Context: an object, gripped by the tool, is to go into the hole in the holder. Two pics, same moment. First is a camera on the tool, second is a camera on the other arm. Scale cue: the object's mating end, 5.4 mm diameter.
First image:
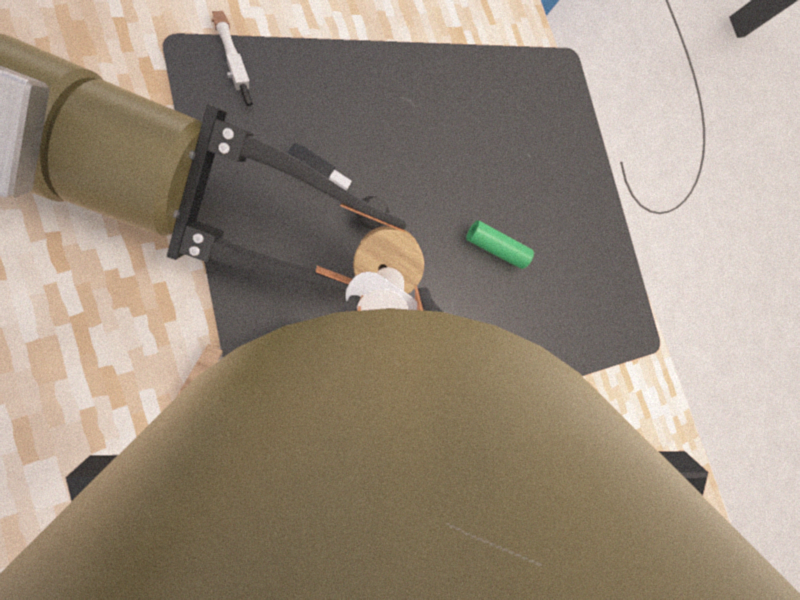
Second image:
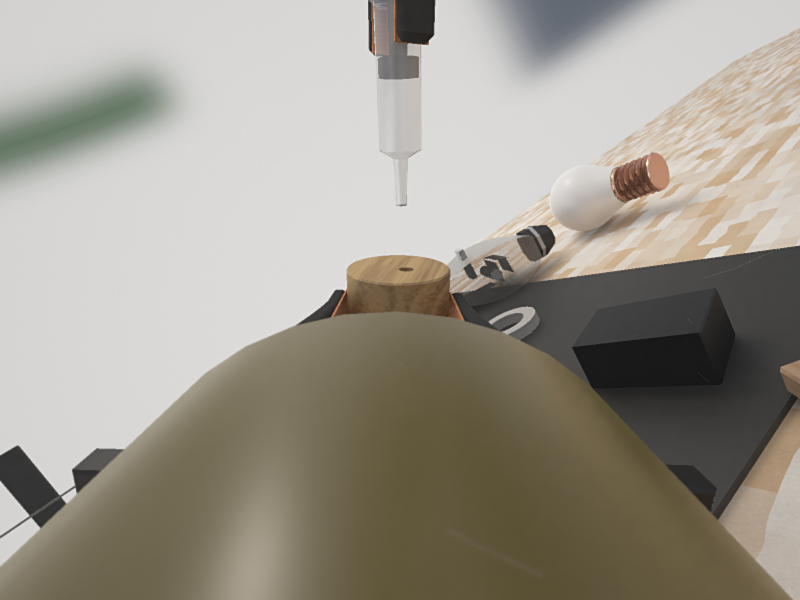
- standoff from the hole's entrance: 25 mm
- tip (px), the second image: (401, 205)
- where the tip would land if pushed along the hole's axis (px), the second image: (401, 266)

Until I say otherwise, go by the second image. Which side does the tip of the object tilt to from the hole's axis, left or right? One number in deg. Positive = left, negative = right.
-2

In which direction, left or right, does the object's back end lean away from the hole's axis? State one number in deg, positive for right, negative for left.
-2
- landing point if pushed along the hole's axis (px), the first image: (389, 267)
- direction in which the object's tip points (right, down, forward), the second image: [0.03, 0.92, 0.40]
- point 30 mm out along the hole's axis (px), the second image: (407, 193)
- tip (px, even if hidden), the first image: (389, 276)
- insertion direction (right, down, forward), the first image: [-0.01, -0.27, 0.96]
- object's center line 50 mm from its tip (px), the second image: (398, 59)
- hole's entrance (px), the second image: (406, 269)

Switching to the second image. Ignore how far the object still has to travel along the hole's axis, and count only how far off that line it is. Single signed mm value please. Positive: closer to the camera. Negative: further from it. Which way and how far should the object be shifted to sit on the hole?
3

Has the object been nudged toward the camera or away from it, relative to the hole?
Away from it
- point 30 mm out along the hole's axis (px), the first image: (382, 279)
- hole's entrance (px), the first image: (383, 268)

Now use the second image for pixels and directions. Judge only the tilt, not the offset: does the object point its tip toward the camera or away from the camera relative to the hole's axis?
away

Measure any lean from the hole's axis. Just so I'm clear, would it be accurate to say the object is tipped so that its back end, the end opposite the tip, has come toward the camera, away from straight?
Yes
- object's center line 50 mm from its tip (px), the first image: (386, 295)
